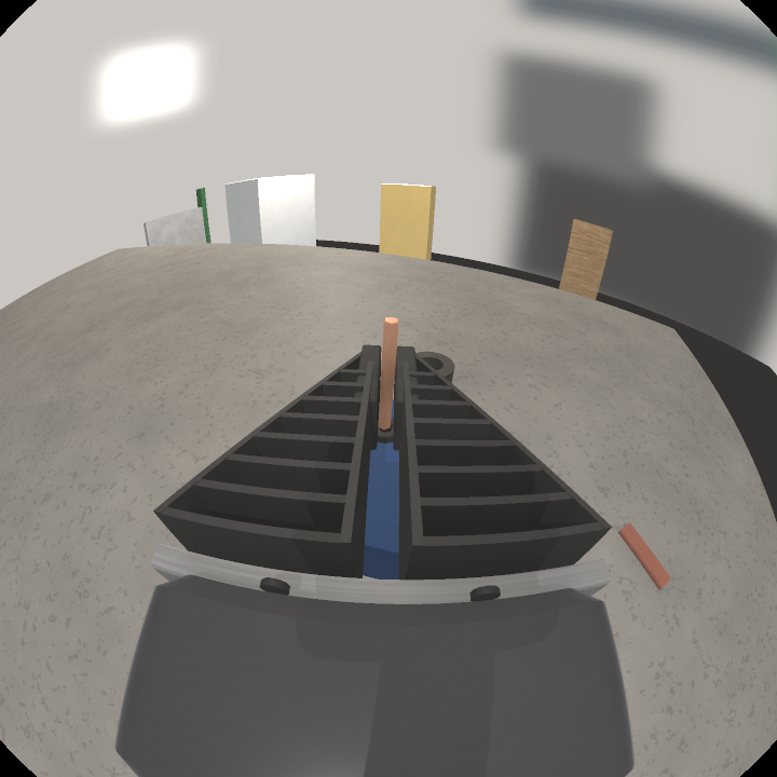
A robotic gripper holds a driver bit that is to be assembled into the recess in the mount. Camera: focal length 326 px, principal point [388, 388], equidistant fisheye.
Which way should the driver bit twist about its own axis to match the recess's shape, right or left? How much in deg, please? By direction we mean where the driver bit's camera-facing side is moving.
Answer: Hard to tell from this view: somewhere between 18 degrees left and 9 degrees right. A closer look or another angle would help.
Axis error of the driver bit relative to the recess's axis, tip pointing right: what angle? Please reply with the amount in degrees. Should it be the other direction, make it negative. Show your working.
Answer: Tip at [384, 425]
30 mm back along its center line: [388, 357]
If it were straight, that would be at [386, 356]
The difference has a component of 2.6 px right
At about 3.14 px/mm, that's 2.6 / 3.14 = 0.8 mm
Its rear end leans asin(0.8 / 30) = 2° that way, so its tip points left
Final answer: -2
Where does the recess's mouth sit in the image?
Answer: [385, 426]
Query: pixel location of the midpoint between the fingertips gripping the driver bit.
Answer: [387, 369]
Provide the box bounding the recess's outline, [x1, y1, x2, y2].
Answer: [378, 421, 392, 431]
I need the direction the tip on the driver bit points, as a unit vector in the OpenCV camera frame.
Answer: [-0.06, 0.80, 0.60]
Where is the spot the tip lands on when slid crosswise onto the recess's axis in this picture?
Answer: [385, 422]
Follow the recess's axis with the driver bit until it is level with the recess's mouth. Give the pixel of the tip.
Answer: [384, 429]
